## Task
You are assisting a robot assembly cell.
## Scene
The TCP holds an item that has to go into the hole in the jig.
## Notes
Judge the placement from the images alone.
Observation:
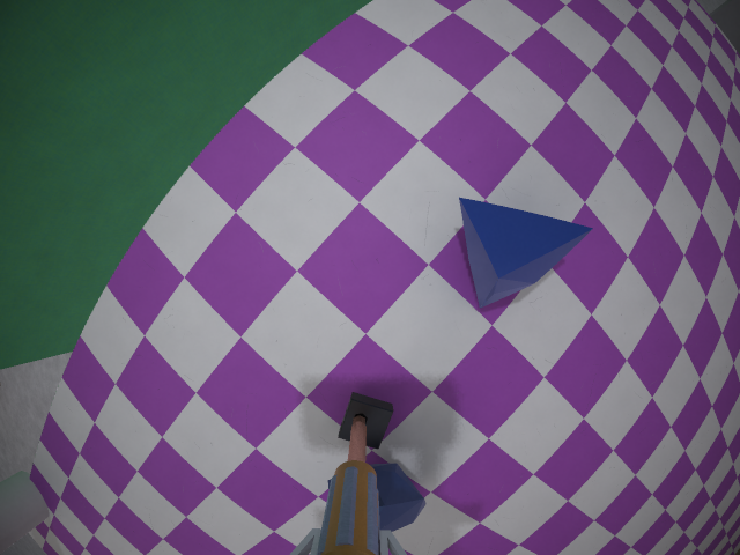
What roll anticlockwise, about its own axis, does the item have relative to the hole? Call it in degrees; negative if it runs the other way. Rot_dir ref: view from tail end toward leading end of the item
18
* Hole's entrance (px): [360, 419]
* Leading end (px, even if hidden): [359, 421]
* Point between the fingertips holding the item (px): [351, 534]
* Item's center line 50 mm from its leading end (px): [356, 462]
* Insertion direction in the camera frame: [0.00, 0.00, 1.00]
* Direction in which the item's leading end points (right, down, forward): [0.00, 0.00, 1.00]
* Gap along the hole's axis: 0 mm
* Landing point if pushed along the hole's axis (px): [359, 421]
